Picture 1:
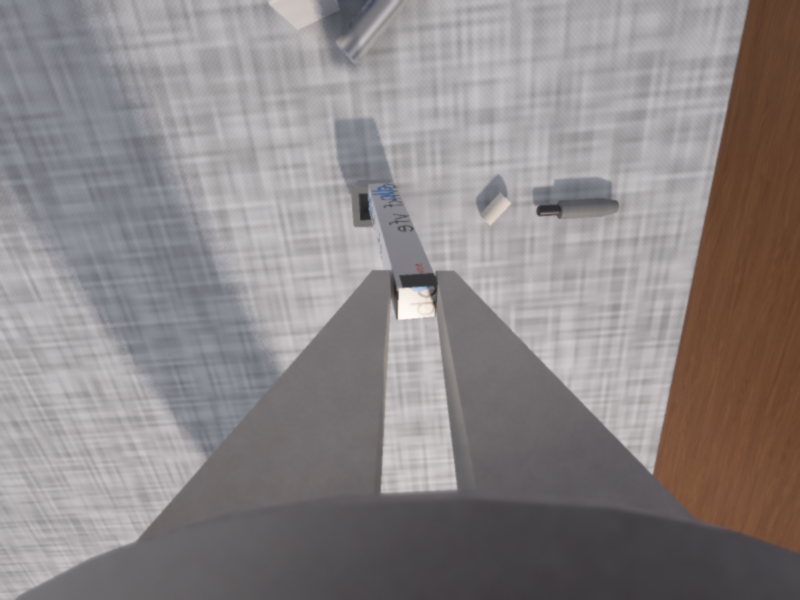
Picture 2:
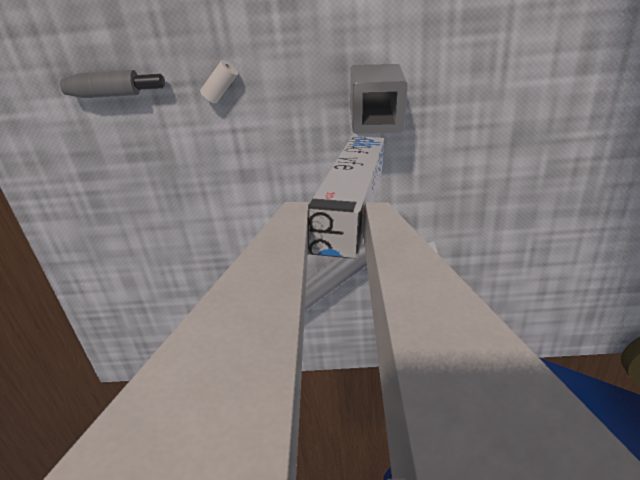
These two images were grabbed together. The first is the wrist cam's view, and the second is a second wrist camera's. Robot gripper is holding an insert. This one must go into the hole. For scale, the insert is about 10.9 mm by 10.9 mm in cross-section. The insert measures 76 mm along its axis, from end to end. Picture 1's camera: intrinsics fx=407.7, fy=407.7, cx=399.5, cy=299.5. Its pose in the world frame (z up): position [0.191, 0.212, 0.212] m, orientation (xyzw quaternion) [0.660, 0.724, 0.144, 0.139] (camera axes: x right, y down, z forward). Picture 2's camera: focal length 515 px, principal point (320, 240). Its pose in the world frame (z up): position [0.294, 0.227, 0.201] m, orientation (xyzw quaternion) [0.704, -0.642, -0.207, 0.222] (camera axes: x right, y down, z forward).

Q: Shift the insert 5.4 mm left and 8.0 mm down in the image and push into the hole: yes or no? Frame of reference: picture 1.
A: No. Tilt the insert's tail end 9.9 degrees left and 12.6 degrees up in the image, pivoting on its leading end. Then make that move, and slide it straight in.
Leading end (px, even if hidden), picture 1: (381, 196)
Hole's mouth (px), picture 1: (372, 206)
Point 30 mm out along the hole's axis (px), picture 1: (367, 220)
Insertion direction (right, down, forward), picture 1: [0.01, -0.39, 0.92]
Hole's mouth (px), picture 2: (379, 108)
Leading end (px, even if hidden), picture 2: (367, 152)
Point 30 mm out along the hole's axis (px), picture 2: (387, 143)
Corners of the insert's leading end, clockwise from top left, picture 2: (353, 137), (382, 138), (380, 167), (351, 166)
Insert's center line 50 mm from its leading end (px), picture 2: (348, 196)
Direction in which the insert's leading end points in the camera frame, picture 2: [0.18, -0.38, 0.91]
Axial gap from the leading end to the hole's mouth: 19.8 mm
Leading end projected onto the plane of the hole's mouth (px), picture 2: (363, 129)
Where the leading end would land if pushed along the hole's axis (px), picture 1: (383, 189)
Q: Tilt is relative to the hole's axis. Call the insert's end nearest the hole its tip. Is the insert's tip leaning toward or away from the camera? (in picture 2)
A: It's leaning away from the camera.
